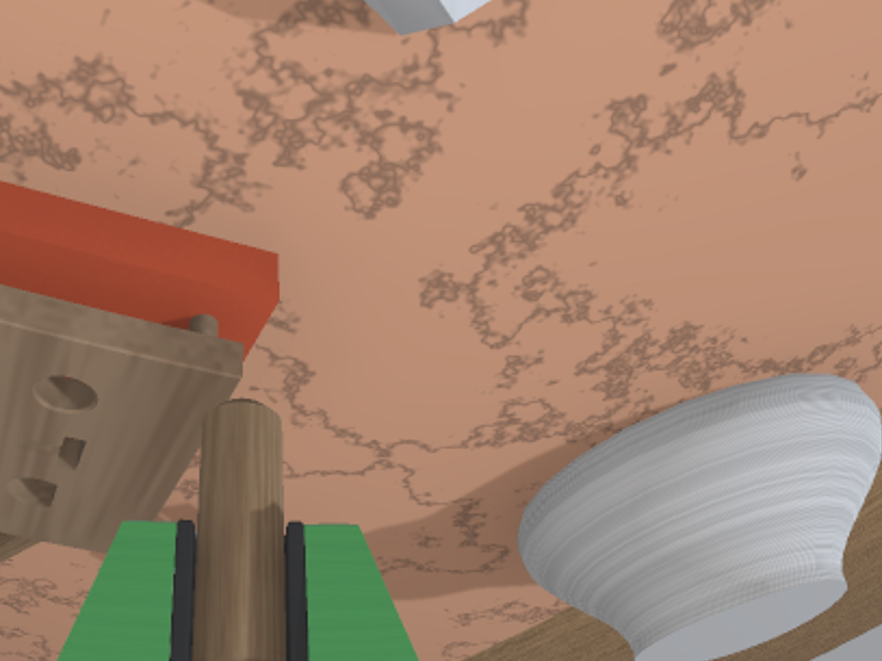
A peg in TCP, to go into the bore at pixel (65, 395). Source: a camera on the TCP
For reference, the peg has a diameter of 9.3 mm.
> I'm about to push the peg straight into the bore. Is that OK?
Not yet. Move the peg 24.6 mm to the left and 36.7 mm further from the camera. Then push it straight in.
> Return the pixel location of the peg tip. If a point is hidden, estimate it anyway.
[242, 412]
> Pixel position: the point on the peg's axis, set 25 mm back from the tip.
[239, 615]
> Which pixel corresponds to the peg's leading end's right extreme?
[267, 414]
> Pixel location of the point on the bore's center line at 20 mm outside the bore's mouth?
[47, 500]
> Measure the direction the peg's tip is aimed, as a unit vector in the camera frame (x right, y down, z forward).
[-0.01, -0.68, 0.73]
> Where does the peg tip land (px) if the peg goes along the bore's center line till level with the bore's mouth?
[244, 268]
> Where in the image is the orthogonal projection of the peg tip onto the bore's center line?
[44, 519]
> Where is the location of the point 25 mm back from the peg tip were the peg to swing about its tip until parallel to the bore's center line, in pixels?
[239, 615]
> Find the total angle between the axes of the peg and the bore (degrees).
0°
